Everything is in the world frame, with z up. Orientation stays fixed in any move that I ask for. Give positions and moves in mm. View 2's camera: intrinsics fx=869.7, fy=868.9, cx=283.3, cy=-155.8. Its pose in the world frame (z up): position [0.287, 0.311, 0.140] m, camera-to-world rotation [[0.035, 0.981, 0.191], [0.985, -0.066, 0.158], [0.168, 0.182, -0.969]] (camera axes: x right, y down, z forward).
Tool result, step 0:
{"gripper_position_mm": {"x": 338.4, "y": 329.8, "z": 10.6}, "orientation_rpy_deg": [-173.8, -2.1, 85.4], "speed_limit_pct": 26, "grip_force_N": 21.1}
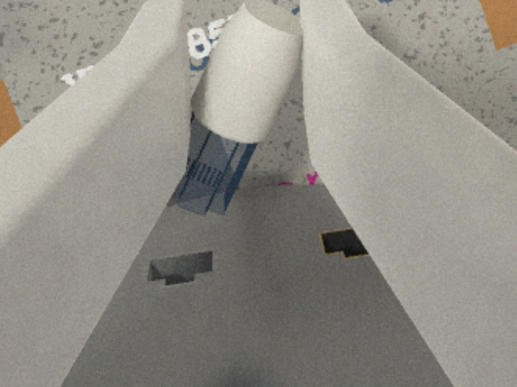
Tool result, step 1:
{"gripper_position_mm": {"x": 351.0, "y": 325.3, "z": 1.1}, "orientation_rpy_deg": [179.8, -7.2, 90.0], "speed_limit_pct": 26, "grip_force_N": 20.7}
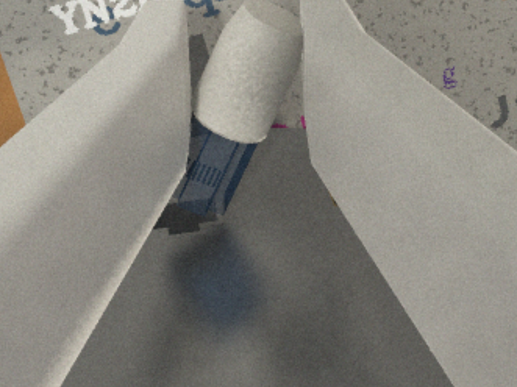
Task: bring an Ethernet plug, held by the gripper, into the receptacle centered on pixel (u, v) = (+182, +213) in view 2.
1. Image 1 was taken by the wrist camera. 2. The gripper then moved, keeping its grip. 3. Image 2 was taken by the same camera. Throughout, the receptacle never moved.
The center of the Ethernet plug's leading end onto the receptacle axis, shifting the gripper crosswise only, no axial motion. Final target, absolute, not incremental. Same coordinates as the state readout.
{"x": 351.0, "y": 323.4, "z": -1.6}
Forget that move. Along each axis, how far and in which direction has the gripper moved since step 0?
{"x": 12.6, "y": -4.5, "z": -9.5}
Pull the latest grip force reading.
20.7 N
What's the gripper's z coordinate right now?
1.1 mm
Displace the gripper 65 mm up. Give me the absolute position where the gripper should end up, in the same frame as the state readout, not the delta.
{"x": 351.0, "y": 325.3, "z": 66.1}
